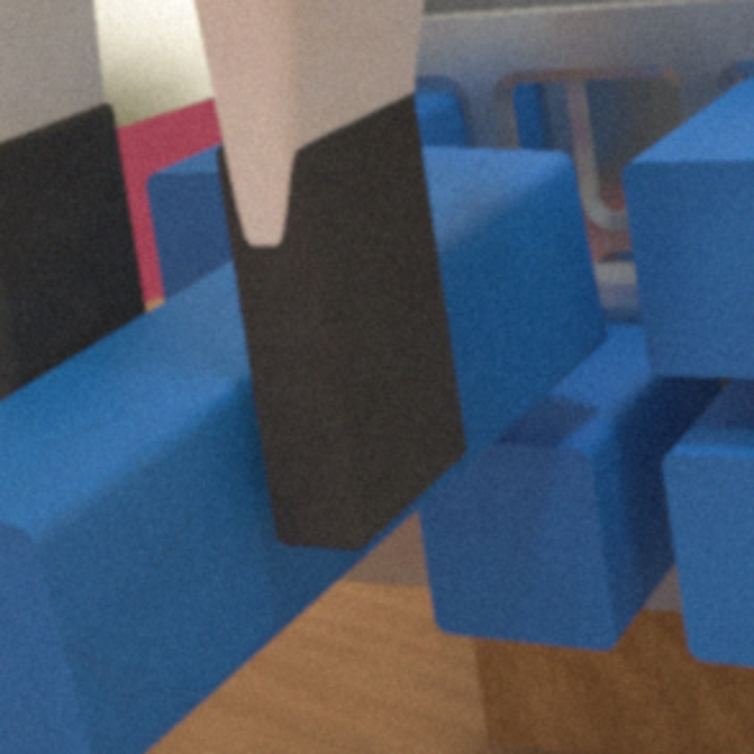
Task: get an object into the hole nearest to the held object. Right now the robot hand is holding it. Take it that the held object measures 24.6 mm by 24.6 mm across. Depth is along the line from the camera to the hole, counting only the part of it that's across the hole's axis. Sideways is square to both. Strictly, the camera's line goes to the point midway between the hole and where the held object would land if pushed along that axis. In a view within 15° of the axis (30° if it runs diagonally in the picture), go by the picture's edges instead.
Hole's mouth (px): (599, 176)
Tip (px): (507, 244)
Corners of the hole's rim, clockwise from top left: (501, 86), (673, 78), (700, 269), (528, 268)
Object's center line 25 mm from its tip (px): (375, 341)
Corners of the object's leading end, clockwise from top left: (409, 146), (571, 151), (610, 346), (449, 329)
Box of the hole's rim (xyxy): [501, 78, 700, 269]
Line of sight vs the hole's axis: 31 degrees
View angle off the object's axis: 45 degrees
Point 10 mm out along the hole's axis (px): (567, 198)
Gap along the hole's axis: 27.8 mm
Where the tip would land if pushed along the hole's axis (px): (602, 176)
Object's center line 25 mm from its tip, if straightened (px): (399, 321)
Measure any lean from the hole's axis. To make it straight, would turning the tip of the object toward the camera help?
No
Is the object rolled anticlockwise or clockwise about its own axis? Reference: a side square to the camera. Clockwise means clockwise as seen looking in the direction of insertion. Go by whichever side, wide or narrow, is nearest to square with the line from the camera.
Clockwise
